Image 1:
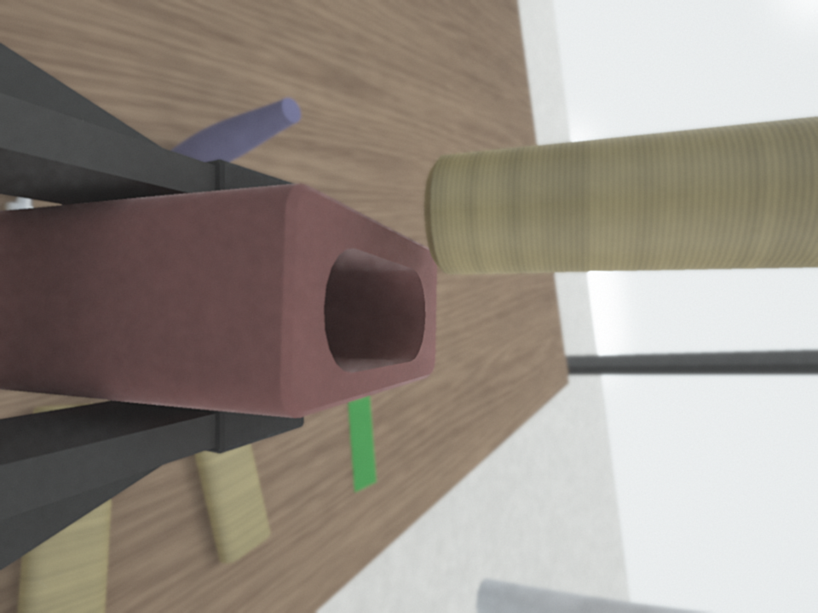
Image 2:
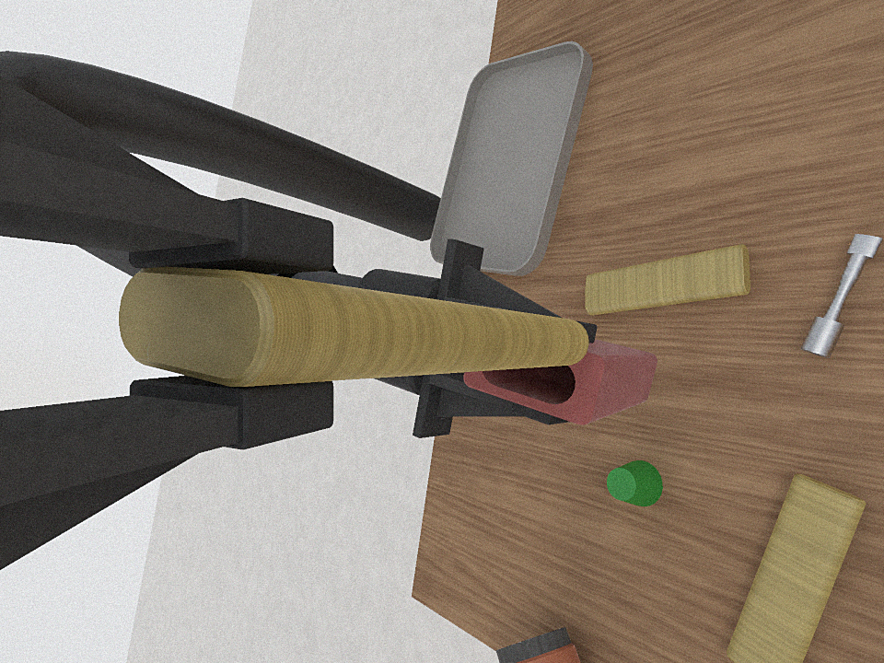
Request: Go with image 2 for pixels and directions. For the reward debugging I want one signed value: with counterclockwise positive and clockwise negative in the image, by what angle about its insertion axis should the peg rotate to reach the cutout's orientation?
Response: -8°

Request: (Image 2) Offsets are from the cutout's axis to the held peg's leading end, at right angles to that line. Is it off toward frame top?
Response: Yes

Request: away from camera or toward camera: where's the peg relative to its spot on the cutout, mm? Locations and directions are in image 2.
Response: toward camera, 8.8 mm

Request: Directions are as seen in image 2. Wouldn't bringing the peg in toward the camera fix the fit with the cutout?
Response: No

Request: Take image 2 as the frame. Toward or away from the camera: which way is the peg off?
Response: Toward the camera

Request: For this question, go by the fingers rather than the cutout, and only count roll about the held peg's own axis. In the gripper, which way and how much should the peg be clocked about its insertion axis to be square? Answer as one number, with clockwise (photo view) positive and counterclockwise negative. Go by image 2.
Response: -5°

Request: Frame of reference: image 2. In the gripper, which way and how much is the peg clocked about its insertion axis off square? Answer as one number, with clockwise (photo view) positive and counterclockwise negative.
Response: 5°
